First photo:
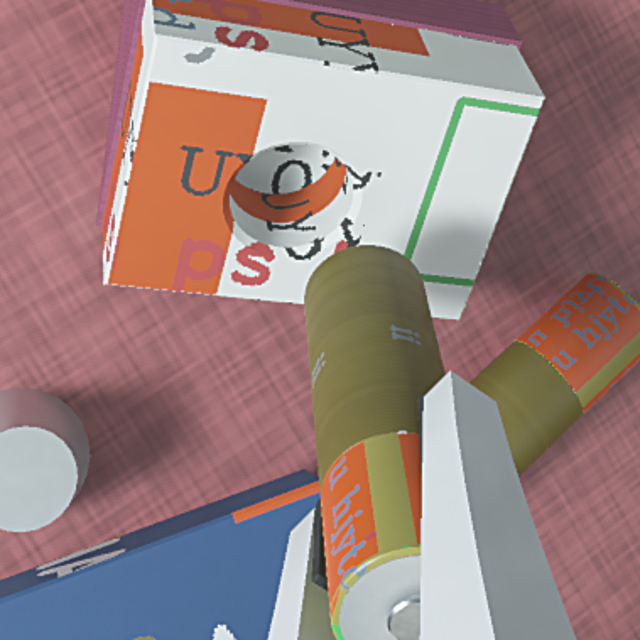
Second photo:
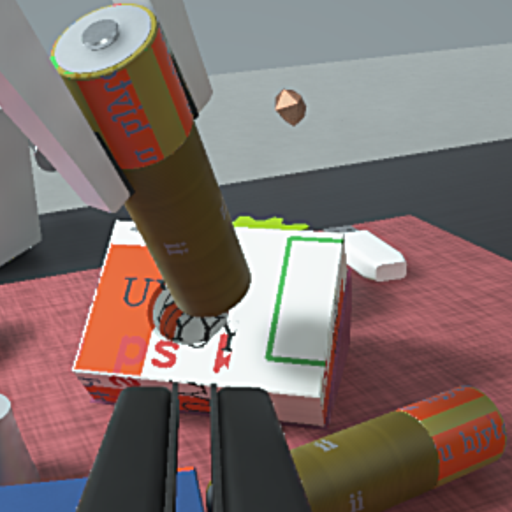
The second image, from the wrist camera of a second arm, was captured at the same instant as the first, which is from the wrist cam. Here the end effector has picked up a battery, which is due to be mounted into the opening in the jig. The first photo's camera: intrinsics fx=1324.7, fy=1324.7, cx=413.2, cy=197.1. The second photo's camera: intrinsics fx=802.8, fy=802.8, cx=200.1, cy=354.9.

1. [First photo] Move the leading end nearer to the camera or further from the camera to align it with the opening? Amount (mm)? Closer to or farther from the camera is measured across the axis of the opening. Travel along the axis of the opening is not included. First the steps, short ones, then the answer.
The first photo: leading end at (364, 296), opening at (293, 201)
The second photo: leading end at (212, 285), opening at (190, 307)
Let g be the gap along the axis, d the offset away from the first photo's camera, and s the offset to the right in the first photo
s ≈ 7.1 mm
In the first photo it looks 16.3 mm out along the axis: 0.58 g + 0.82 d - 0.02 s = 16.3
In the second photo it looks 2.7 mm out along the axis: 0.54 g - 0.84 d - 0.07 s = 2.7
Solving: g = 17.7 mm, d = 7.6 mm
Answer: 7.6 mm nearer
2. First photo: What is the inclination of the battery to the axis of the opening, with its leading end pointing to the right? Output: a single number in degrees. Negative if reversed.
4
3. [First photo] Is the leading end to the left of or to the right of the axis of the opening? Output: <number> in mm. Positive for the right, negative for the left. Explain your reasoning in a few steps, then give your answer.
Leading end at (364, 296), opening at (293, 201)
Gap along the axis ≈ 17.8 mm
Pushed straight in, it lands at (345, 227)
Its miss has a component of 44.3 px to the right
Scale that way ≈ 6.27 px/mm
Offset = 44.3 / 6.27 = 7.1 mm
Answer: 7.1
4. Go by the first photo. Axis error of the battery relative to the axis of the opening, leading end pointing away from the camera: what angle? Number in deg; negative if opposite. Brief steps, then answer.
If it were straight, the battery would be seen about 40° from end-on
It's seen about 32° from end-on
Its back end leans 40 - 32 = 8° nearer to the camera, so its leading end points further from the camera
Answer: 8
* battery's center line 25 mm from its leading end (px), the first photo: (380, 394)
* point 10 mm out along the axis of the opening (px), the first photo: (301, 238)
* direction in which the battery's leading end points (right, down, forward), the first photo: [-0.12, -0.46, 0.88]
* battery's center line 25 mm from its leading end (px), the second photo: (178, 209)
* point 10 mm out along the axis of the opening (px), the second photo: (181, 286)
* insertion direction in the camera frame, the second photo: [0.19, 0.45, 0.87]
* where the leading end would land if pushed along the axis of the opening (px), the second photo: (225, 324)
